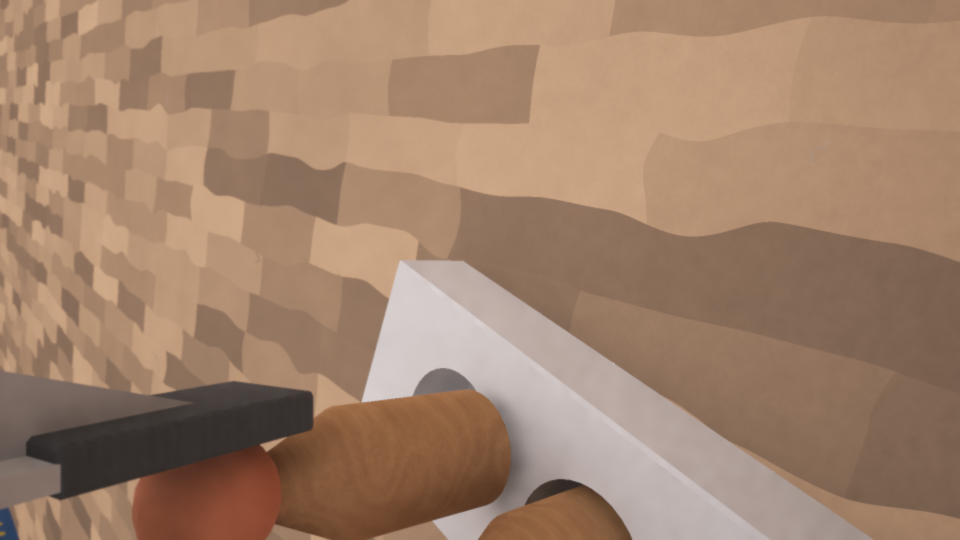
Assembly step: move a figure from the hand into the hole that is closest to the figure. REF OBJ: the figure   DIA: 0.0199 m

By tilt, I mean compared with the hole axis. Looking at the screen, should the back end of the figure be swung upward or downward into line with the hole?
downward
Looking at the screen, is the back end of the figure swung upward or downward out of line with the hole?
upward
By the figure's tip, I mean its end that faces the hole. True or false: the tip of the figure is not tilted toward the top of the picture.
True
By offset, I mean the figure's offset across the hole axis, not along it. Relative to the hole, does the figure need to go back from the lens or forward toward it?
Back from the lens, 10 mm.
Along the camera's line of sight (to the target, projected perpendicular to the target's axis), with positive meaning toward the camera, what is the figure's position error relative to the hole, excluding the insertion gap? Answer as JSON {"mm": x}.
{"mm": 10}
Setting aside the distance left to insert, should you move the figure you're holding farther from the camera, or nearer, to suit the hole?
Farther
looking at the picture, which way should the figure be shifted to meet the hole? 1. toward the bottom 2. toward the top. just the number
2
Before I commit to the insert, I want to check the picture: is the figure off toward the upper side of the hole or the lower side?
It's off toward the lower side in the picture.
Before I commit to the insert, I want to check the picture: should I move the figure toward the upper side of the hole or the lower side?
Move it toward the upper side in the picture.
